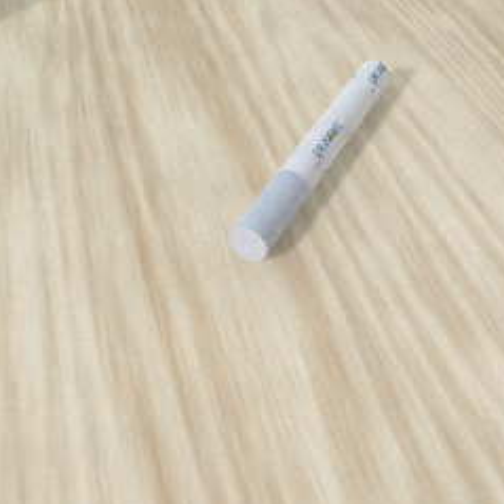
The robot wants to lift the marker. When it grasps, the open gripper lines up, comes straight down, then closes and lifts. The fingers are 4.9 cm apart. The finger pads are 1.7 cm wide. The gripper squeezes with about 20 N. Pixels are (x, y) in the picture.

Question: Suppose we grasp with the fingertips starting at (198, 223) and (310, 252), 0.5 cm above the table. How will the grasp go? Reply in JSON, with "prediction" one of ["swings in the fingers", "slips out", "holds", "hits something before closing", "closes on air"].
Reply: {"prediction": "holds"}
